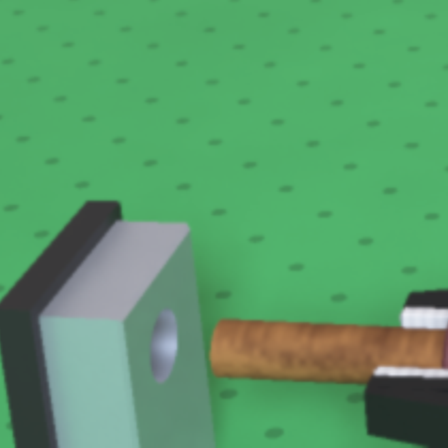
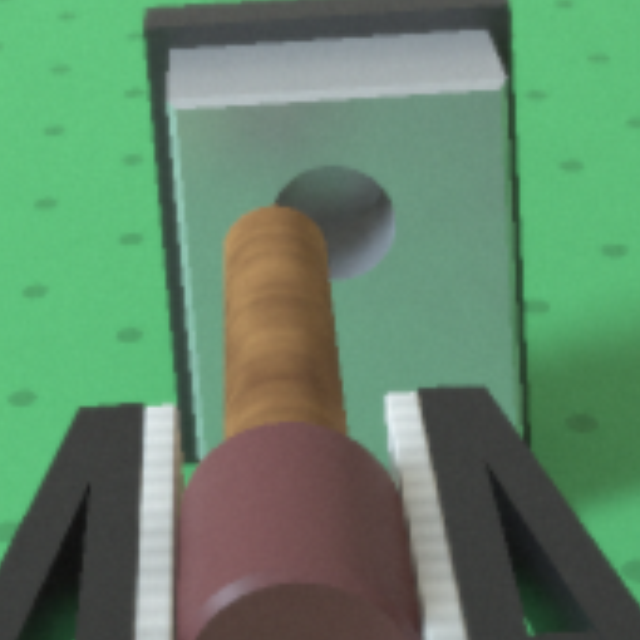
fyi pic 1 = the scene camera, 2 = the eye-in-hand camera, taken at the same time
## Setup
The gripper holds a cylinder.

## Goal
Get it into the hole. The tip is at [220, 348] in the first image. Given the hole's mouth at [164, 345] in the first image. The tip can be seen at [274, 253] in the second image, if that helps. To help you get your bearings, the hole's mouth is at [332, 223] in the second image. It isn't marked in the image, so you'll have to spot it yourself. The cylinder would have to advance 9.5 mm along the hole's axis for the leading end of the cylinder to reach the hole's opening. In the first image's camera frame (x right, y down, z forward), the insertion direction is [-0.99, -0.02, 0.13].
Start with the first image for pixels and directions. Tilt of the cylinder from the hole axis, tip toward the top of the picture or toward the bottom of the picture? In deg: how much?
0°

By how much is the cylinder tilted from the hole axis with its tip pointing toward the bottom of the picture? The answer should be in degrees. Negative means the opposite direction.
0

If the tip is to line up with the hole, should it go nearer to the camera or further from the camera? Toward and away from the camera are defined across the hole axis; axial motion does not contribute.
Further

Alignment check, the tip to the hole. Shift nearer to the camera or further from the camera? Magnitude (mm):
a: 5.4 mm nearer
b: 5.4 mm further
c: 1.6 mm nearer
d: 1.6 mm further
b

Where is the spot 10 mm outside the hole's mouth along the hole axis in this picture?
[237, 348]

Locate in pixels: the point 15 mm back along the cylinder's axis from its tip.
[335, 353]

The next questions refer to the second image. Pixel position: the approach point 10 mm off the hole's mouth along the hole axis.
[342, 289]

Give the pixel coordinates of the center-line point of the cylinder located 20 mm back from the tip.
[284, 413]

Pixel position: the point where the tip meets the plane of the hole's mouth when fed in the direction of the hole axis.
[270, 192]

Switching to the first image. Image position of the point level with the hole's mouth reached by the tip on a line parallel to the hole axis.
[148, 344]
